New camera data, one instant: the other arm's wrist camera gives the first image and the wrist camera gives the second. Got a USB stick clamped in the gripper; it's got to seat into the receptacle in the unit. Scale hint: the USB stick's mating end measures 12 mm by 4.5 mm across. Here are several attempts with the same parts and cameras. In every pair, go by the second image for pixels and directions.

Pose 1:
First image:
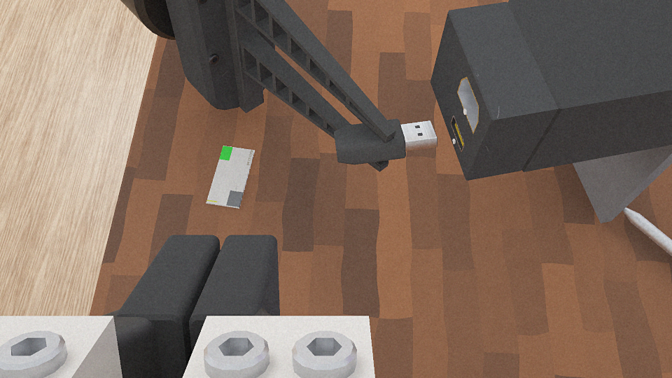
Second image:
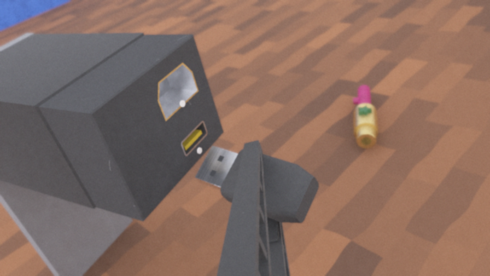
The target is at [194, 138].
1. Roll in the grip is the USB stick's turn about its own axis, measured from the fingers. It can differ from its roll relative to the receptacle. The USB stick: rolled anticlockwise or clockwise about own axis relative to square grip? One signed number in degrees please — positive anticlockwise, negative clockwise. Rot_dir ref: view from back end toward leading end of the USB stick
21

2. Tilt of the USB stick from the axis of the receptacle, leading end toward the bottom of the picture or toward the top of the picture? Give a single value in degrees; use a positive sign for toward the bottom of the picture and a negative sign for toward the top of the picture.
-7
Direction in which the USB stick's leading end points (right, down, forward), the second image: [-0.81, -0.24, 0.54]

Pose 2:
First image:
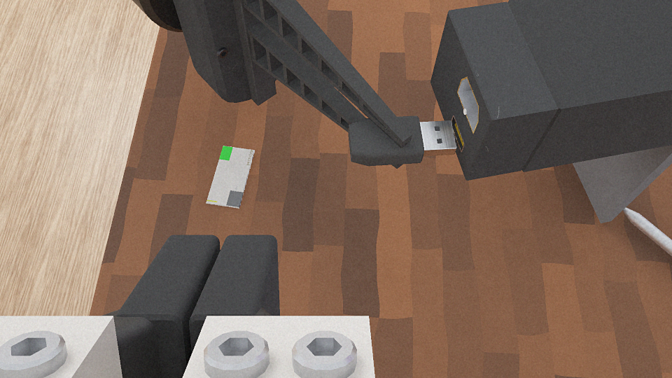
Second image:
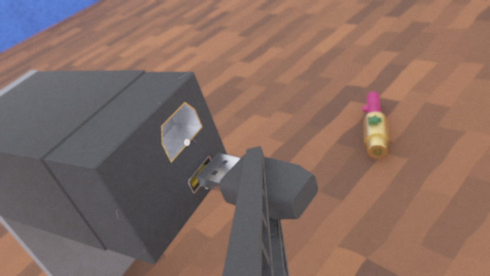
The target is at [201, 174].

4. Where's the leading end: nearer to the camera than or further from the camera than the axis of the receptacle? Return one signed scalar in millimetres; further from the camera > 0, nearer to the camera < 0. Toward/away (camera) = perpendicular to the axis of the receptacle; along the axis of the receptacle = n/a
0.5

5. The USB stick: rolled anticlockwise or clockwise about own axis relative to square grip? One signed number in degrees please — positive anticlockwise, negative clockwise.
0

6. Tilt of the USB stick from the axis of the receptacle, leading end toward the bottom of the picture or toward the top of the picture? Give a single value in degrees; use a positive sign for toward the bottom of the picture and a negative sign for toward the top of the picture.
-6
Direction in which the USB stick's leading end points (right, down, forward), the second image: [-0.76, -0.16, 0.63]
